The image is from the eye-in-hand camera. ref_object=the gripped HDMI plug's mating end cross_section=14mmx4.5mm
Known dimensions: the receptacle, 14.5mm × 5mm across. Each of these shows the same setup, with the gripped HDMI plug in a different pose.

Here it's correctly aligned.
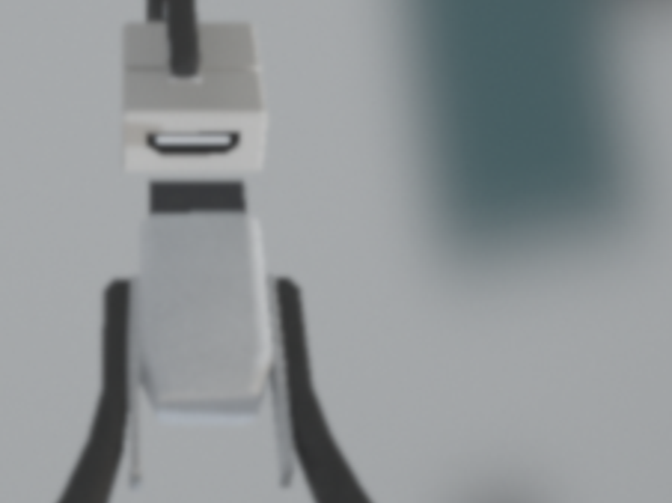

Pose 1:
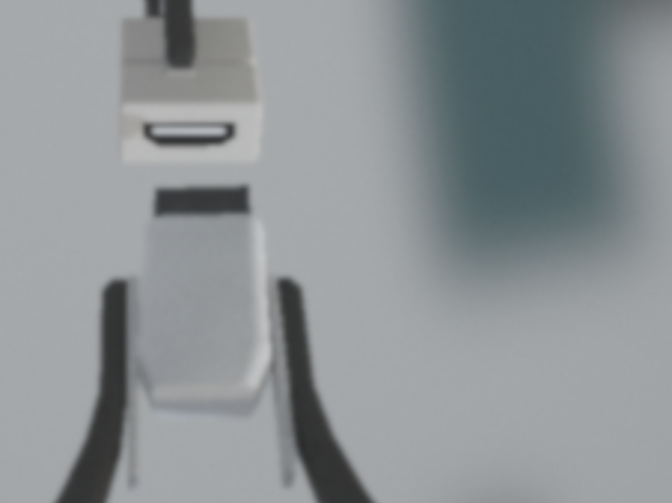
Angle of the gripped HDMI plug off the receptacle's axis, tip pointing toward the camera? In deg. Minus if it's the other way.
-3
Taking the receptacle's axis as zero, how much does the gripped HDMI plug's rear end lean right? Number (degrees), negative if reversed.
-2
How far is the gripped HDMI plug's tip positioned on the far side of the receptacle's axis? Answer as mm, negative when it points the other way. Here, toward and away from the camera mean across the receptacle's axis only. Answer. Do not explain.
1.1
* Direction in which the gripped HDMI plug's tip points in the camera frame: [0.03, -0.58, 0.82]
